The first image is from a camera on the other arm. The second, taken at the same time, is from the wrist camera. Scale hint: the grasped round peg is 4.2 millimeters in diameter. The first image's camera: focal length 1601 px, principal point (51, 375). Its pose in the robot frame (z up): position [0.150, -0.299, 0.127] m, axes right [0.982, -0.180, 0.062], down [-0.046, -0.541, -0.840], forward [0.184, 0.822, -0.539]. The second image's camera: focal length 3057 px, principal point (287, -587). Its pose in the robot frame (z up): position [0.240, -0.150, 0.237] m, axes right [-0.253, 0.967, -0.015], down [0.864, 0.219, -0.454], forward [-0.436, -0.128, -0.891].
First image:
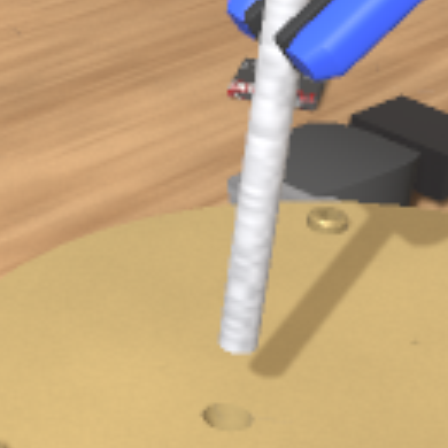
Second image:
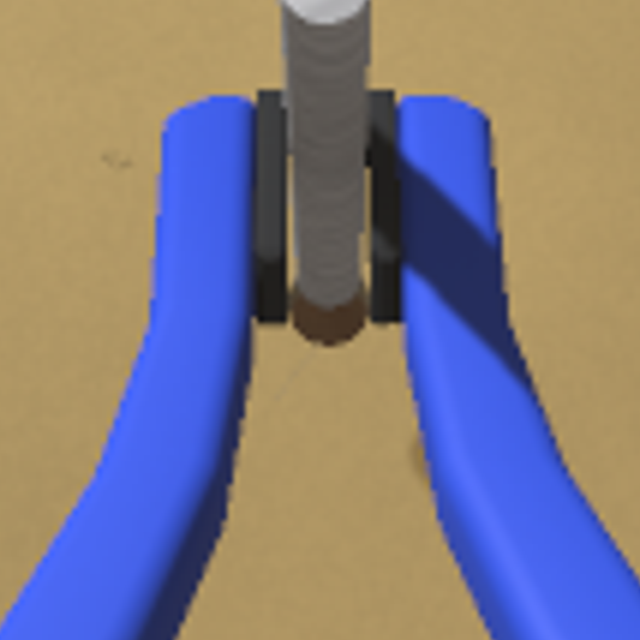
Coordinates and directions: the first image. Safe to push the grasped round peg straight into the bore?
Yes. It's lined up and straight, so slide it straight in.
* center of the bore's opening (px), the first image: (227, 417)
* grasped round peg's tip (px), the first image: (238, 343)
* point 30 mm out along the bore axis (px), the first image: (263, 169)
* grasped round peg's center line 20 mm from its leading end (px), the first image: (262, 173)
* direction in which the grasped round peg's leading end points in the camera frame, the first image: [-0.06, 0.84, 0.54]
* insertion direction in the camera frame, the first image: [-0.06, 0.84, 0.54]
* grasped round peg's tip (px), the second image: (328, 273)
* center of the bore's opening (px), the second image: (329, 302)
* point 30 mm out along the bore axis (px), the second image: (327, 201)
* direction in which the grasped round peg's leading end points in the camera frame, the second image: [0.01, 0.45, 0.89]
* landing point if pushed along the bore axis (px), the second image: (329, 302)
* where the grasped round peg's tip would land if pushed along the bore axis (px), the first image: (227, 417)
